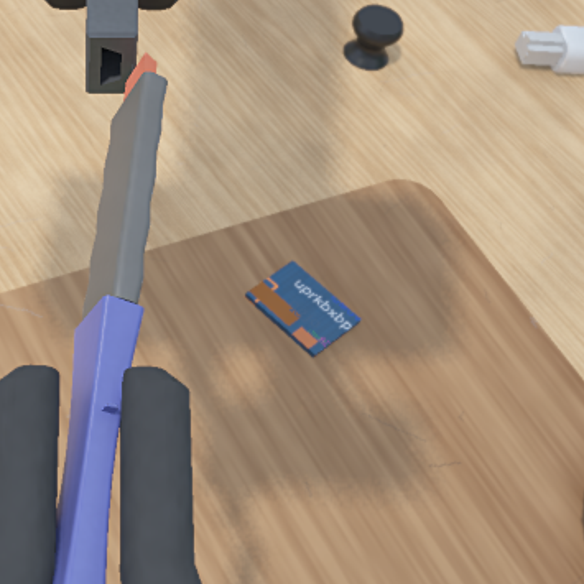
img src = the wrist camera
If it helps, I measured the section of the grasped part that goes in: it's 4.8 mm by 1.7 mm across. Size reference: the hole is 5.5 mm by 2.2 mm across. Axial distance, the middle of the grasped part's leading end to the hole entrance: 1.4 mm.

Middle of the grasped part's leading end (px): (143, 69)
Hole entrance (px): (110, 66)
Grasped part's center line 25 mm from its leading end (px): (116, 264)
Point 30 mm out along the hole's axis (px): (109, 303)
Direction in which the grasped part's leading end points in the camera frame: [0.13, -0.91, 0.40]
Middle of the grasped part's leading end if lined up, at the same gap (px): (110, 76)
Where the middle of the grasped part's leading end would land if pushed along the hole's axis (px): (143, 59)

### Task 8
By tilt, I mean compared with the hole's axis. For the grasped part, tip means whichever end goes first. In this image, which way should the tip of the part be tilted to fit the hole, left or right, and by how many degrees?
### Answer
Left, 6 degrees

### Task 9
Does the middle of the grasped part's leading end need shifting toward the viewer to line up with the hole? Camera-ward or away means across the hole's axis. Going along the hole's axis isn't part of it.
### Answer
No

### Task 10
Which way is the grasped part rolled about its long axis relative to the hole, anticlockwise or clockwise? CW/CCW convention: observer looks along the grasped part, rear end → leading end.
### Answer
Clockwise
